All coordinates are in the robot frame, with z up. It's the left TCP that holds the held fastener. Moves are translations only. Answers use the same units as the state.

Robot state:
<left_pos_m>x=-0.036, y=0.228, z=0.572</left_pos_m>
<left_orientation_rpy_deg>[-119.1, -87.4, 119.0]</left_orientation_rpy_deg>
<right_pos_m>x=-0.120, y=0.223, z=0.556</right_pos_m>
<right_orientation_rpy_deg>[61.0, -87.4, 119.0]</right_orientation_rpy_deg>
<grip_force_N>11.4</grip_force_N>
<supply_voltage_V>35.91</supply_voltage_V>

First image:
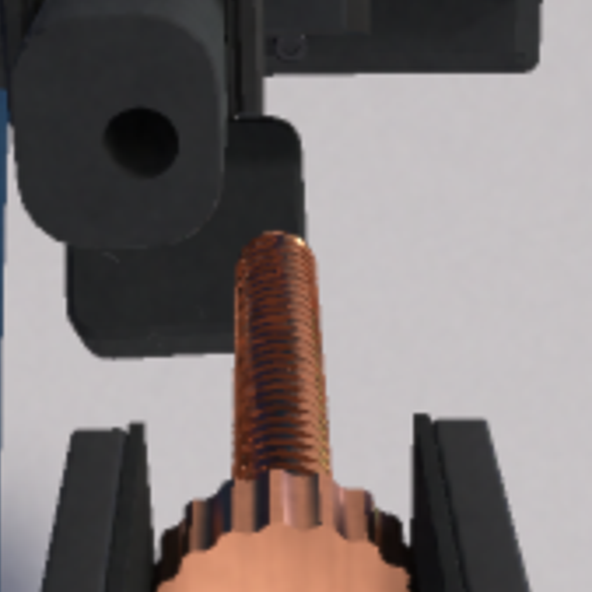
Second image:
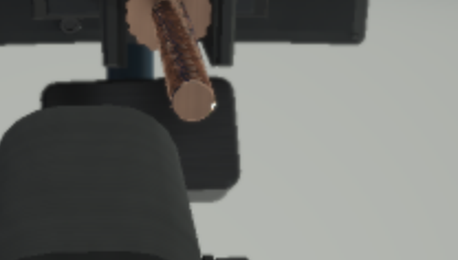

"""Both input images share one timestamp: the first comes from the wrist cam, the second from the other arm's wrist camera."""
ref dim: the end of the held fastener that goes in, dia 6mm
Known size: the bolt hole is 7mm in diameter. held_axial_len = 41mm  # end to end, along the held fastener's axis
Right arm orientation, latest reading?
[61.0, -87.4, 119.0]
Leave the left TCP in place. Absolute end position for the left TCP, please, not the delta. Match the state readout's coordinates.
x=-0.036, y=0.228, z=0.572
